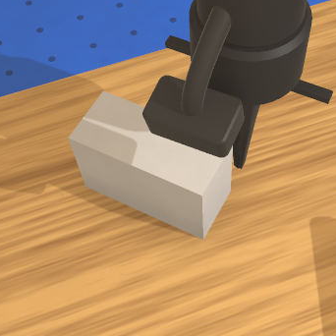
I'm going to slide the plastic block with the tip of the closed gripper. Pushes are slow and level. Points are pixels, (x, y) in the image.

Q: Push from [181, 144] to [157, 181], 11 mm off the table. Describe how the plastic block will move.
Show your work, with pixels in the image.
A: In the image, it goes mostly down.
The center of mass is at [154, 166]. Projected to the push's height, it's at [156, 182].
The push's line passes through the center of mass.
Pushing down, through the center of mass, slides it with almost no turn.
Answer: It slides along with almost no turn.
